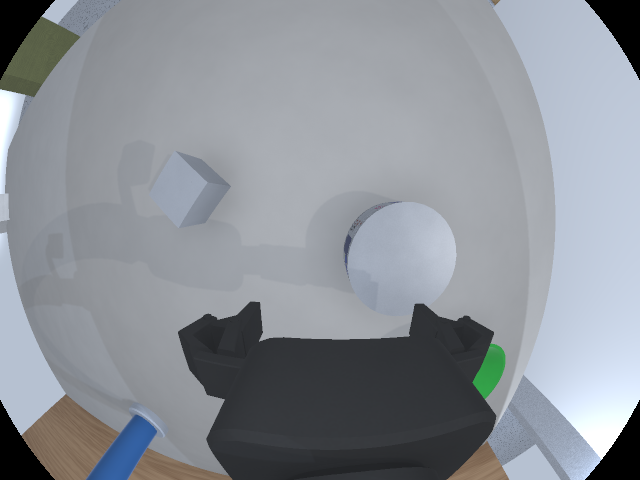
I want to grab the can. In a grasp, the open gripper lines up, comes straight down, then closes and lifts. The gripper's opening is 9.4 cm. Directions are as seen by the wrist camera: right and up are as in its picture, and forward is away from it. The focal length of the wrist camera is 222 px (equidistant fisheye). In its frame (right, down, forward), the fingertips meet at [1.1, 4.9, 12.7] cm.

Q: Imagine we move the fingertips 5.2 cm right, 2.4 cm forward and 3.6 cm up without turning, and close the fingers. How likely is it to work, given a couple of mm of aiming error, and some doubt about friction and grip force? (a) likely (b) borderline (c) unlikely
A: a

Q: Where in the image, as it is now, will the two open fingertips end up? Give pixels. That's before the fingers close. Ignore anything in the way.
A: [342, 257] and [459, 258]

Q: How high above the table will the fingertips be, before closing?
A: 3.2 cm

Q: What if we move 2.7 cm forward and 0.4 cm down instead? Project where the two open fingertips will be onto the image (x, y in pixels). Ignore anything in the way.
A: [270, 311] and [397, 312]

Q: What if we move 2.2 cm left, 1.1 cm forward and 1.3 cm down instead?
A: [235, 327] and [373, 334]

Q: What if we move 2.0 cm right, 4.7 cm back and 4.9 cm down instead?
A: [287, 433] and [458, 416]

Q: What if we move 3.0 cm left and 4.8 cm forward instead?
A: [241, 297] and [354, 302]
